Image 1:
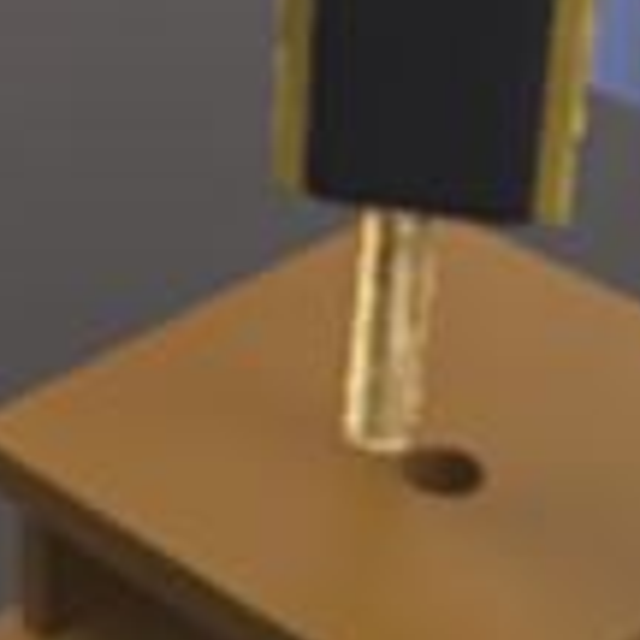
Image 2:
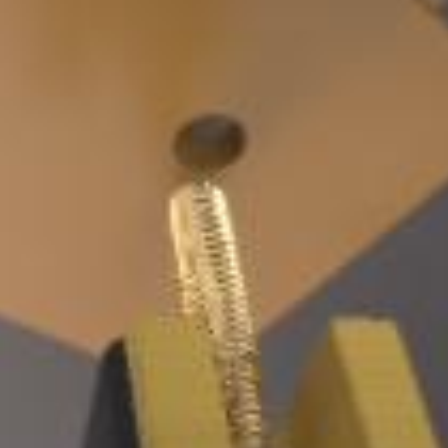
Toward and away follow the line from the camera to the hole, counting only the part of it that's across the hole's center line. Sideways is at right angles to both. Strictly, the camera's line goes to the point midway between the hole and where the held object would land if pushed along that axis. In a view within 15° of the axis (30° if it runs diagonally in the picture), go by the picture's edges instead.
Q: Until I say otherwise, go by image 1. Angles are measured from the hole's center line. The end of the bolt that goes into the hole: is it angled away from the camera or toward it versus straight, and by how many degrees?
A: Toward the camera, 3°

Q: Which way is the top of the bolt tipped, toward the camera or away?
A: away

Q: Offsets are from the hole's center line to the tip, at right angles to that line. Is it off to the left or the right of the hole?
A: left

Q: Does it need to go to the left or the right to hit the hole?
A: right

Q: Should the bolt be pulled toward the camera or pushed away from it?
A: pulled

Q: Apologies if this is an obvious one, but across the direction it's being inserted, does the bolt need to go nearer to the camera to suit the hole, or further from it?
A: nearer
